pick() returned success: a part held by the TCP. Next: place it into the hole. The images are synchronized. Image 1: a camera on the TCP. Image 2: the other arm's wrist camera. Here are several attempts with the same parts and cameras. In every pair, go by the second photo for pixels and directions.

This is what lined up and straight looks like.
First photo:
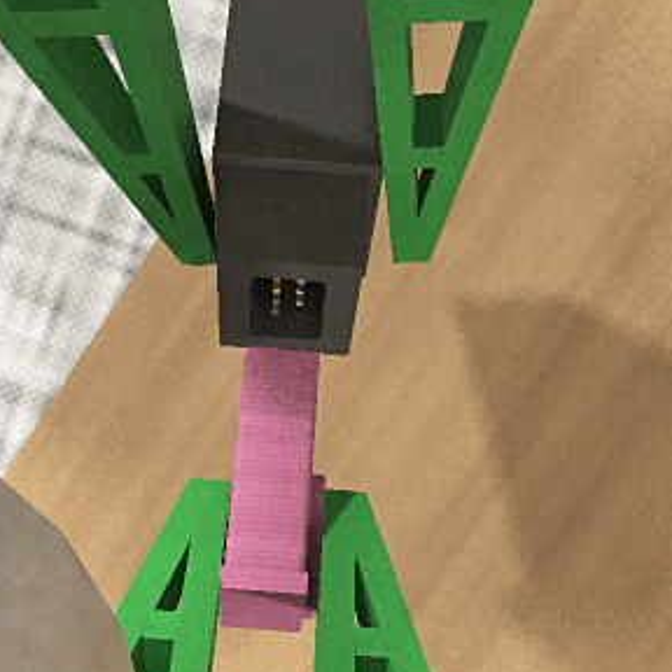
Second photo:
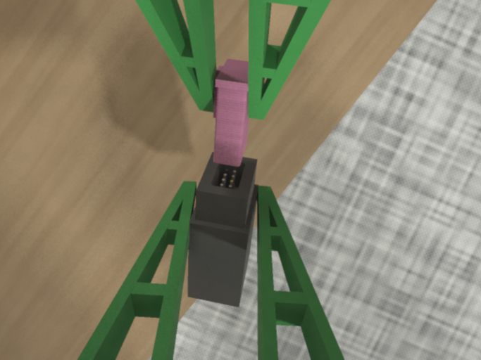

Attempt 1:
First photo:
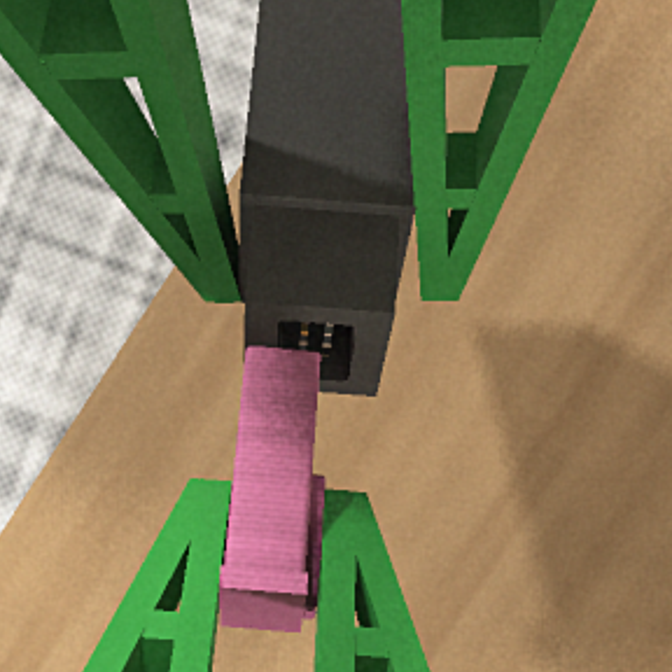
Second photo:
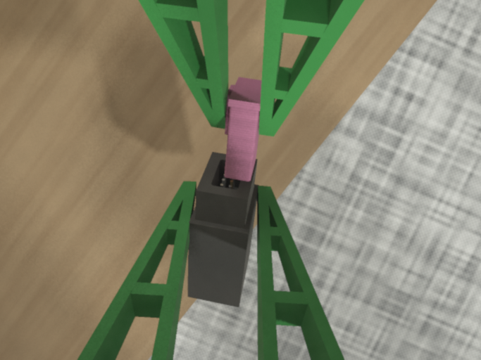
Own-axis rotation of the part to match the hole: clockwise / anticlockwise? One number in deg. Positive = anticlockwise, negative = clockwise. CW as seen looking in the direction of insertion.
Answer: 0
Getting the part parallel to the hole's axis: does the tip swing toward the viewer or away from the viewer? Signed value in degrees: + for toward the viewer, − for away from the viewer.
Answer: 0
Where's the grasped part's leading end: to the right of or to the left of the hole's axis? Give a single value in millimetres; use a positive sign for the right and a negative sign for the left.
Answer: 3.3
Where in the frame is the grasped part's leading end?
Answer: [240, 167]
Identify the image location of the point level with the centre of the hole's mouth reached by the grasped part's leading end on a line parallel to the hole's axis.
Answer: [240, 173]

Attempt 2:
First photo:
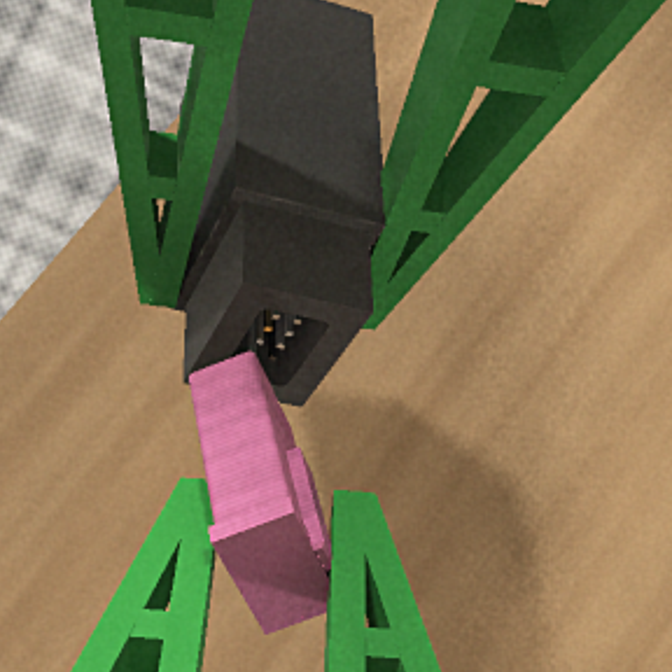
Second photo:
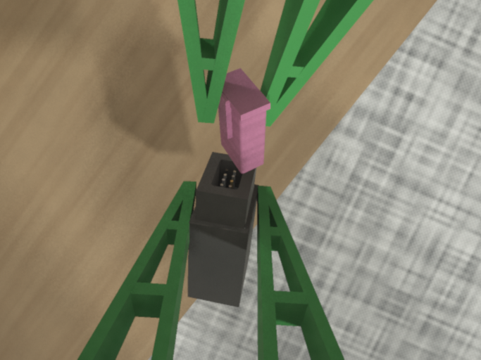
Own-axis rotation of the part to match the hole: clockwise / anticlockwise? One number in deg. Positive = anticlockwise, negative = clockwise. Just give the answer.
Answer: -39
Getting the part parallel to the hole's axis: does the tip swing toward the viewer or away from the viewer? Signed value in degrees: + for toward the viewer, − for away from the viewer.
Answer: 19
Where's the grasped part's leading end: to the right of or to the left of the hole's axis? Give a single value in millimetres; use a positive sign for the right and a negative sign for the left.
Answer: 3.3
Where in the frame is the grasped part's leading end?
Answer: [242, 153]
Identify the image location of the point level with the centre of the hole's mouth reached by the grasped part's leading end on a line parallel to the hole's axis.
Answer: [240, 171]

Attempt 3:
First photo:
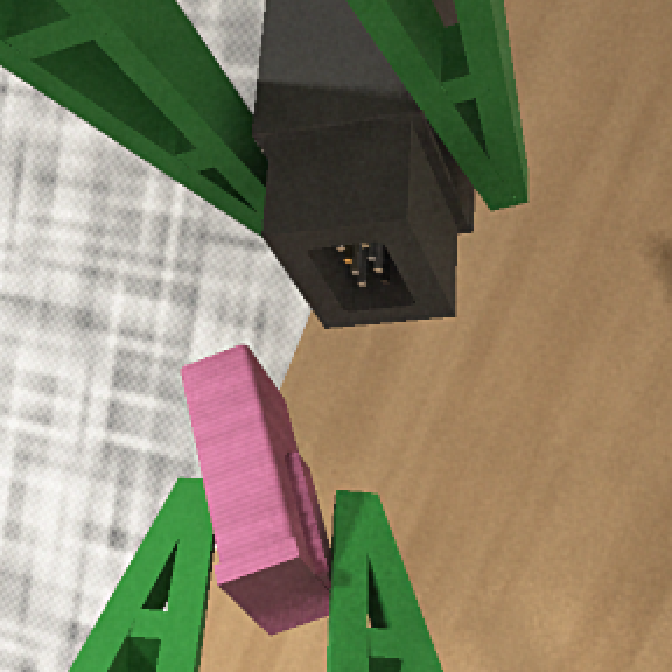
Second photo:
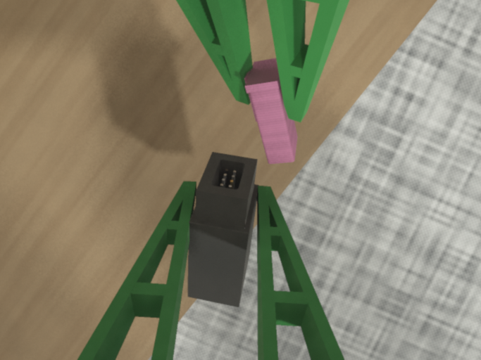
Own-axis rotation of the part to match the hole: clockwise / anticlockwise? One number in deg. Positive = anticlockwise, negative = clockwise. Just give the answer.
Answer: 1
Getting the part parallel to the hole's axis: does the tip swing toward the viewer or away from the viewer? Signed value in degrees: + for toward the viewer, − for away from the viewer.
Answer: 2
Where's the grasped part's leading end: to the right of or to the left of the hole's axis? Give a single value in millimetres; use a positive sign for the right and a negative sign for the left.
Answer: 14.9
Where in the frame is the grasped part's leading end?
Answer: [283, 150]
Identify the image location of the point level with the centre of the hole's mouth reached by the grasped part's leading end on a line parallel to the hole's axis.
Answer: [279, 175]

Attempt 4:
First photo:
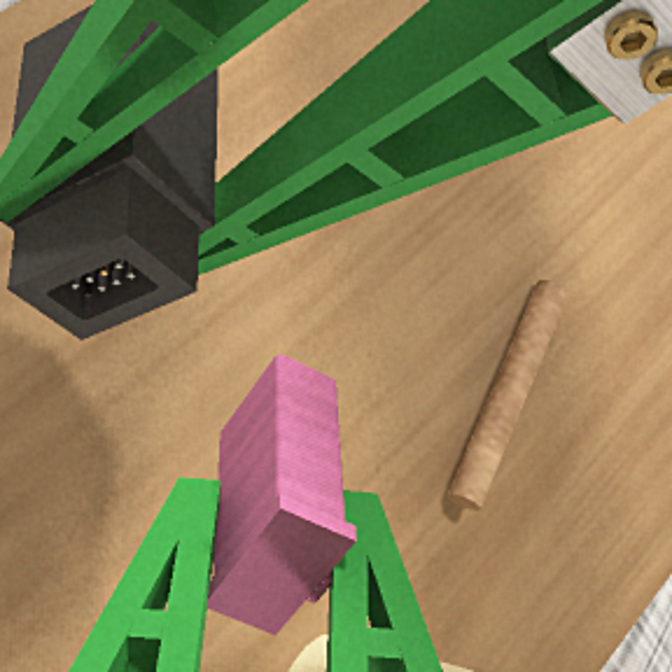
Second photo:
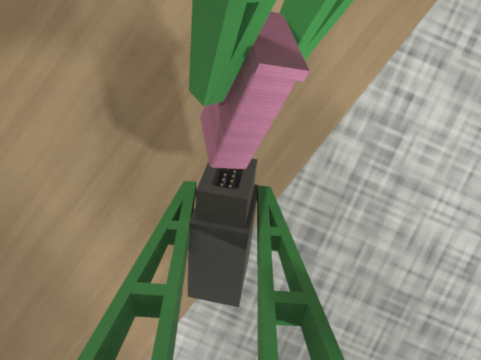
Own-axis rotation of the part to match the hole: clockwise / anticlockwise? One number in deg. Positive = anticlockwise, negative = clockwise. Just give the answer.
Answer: -25
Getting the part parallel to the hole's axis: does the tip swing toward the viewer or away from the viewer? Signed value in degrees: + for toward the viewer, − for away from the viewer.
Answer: 14
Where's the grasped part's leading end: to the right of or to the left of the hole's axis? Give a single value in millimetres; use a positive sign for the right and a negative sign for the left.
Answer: -2.1
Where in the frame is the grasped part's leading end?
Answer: [222, 142]
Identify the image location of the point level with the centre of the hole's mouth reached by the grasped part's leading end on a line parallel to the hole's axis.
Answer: [215, 247]
